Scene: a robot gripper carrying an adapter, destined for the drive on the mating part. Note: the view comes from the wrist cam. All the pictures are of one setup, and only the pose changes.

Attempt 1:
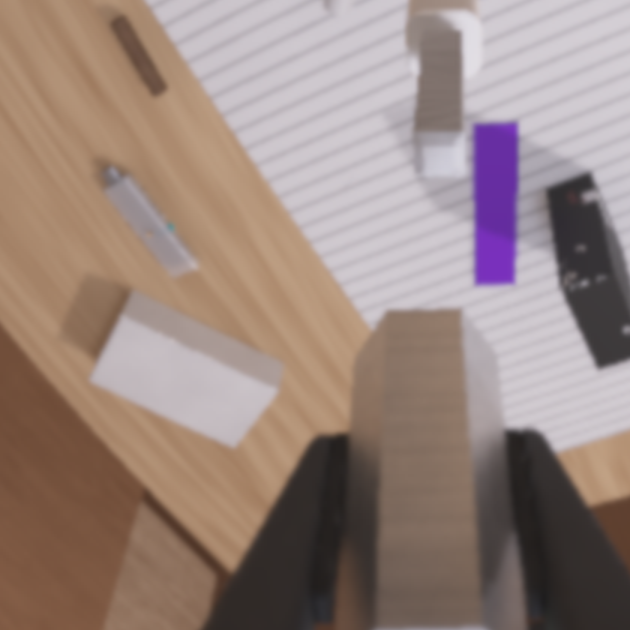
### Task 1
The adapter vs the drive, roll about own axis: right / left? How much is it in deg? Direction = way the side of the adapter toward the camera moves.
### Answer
1° right
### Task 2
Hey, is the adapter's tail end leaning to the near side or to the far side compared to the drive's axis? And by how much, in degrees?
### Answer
2° to the near side
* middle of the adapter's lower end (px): [425, 355]
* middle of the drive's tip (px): [439, 159]
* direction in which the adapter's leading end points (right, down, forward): [-0.01, -0.52, 0.85]

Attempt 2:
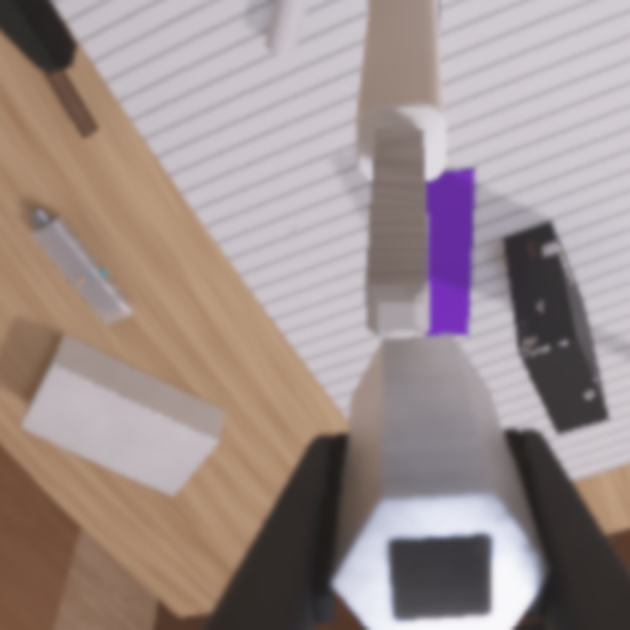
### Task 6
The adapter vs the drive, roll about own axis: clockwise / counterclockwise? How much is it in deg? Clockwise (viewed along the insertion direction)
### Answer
1° counterclockwise
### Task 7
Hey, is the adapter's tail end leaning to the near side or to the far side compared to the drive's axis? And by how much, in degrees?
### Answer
26° to the near side
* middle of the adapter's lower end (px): [420, 393]
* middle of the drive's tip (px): [396, 317]
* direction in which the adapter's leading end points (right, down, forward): [-0.05, -0.14, 0.99]

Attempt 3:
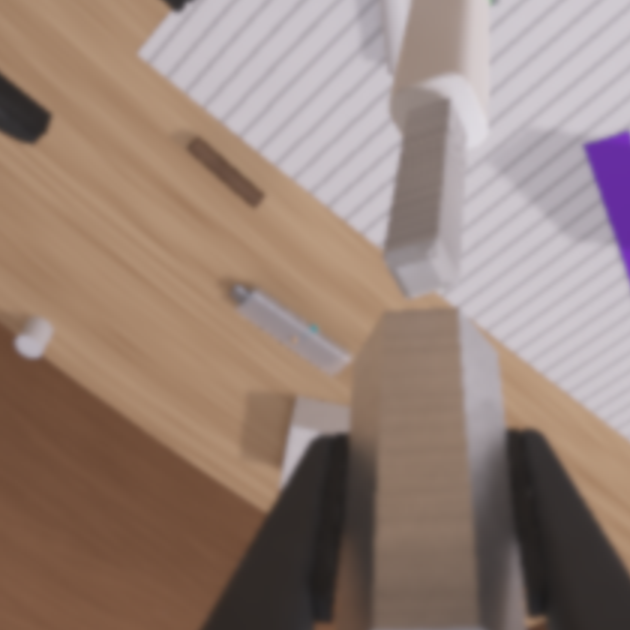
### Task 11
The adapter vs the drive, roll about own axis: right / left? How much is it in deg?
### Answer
19° right
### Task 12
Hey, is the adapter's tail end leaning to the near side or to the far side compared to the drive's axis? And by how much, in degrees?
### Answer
2° to the near side
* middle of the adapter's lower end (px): [425, 355]
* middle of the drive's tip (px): [420, 277]
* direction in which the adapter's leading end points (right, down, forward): [-0.01, -0.52, 0.85]

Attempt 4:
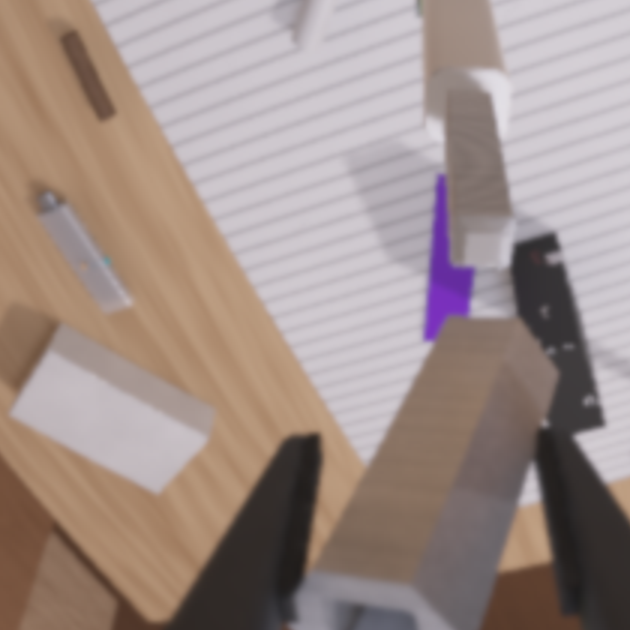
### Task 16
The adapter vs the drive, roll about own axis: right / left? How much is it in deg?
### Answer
12° left
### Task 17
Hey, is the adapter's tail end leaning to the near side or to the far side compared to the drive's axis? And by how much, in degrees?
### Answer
10° to the near side
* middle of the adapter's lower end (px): [489, 368]
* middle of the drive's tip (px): [483, 248]
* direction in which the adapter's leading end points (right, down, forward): [0.28, -0.39, 0.88]

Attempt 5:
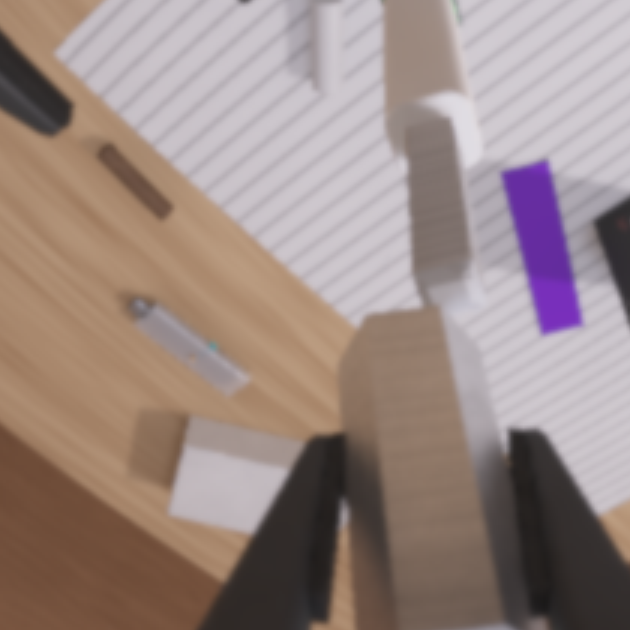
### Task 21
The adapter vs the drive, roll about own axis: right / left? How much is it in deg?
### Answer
11° right
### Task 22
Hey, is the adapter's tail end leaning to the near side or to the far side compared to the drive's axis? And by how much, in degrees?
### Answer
1° to the far side
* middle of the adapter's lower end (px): [408, 354]
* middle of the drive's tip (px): [450, 298]
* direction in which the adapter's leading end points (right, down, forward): [-0.12, -0.53, 0.84]

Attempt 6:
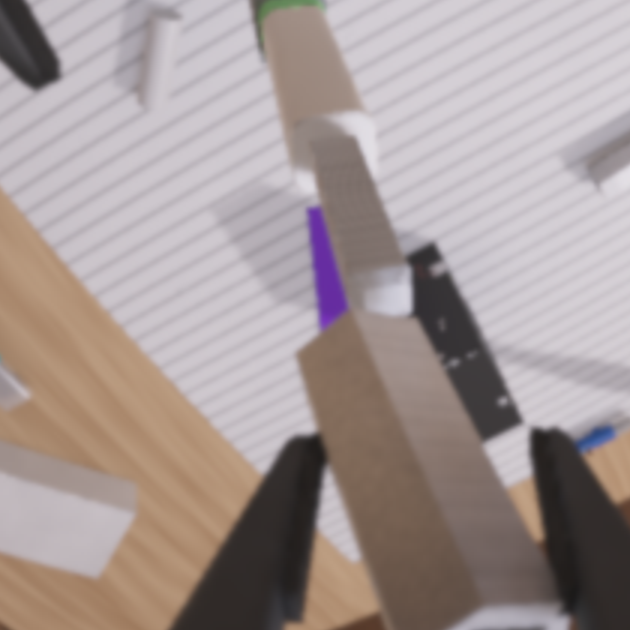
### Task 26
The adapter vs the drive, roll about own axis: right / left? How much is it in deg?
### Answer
26° right
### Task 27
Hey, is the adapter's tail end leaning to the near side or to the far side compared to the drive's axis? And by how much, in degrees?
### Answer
1° to the far side
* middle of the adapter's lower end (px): [360, 361]
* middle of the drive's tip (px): [383, 302]
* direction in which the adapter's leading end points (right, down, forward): [-0.32, -0.49, 0.81]

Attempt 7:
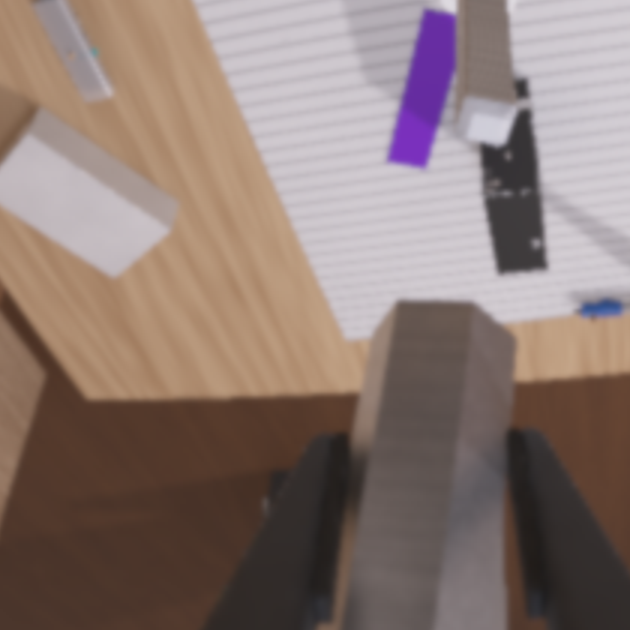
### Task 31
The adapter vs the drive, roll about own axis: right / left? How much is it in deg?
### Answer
19° left
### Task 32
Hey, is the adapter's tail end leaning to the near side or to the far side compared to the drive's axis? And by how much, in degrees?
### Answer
6° to the far side
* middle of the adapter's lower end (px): [444, 333]
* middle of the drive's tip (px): [485, 128]
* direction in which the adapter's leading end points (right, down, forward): [0.12, -0.76, 0.64]

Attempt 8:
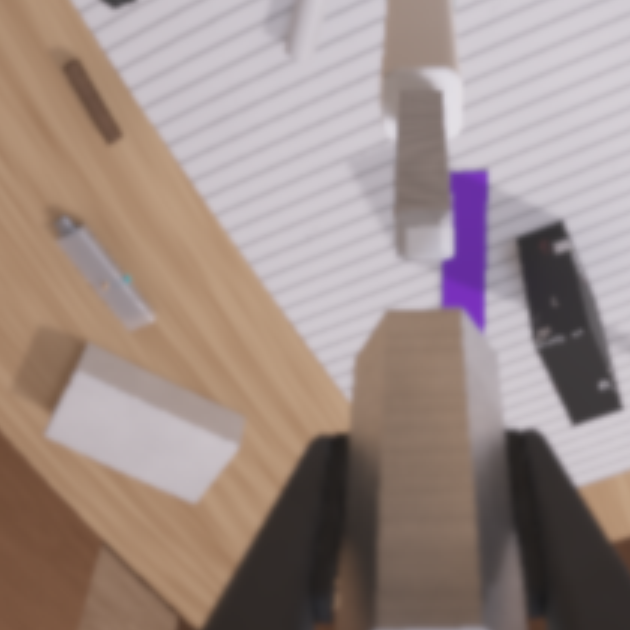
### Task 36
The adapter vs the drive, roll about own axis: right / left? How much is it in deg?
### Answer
0°
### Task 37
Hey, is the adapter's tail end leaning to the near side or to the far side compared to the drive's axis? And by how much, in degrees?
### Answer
0°
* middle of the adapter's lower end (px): [425, 355]
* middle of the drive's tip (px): [423, 241]
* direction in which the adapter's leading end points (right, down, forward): [-0.01, -0.52, 0.85]
